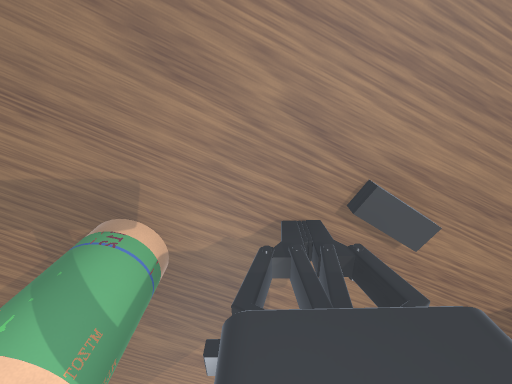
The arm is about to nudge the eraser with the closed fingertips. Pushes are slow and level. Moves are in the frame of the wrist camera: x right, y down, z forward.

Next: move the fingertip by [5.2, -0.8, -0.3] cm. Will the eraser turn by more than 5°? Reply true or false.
true
